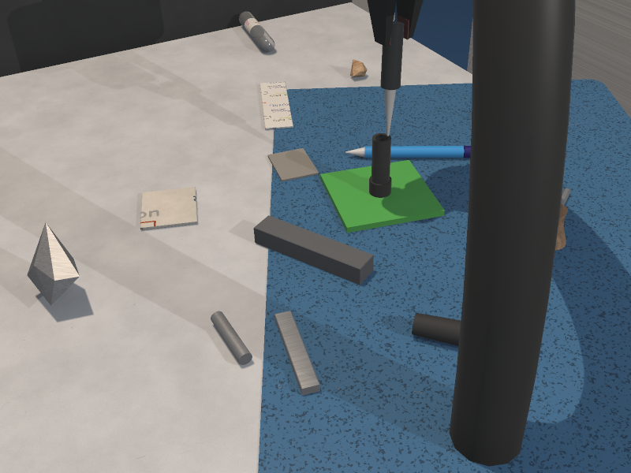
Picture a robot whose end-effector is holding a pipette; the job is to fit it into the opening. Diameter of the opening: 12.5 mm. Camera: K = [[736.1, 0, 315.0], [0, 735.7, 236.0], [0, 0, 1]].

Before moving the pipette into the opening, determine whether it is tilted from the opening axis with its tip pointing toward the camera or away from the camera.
toward
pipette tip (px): (387, 135)
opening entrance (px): (381, 137)
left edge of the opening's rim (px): (375, 137)
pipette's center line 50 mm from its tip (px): (390, 82)
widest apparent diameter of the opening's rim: 13 px
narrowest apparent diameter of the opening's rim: 7 px
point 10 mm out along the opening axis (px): (382, 128)
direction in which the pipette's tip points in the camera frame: [-0.01, 0.91, 0.42]
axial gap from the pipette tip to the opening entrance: 1.9 mm
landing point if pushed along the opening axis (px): (387, 137)
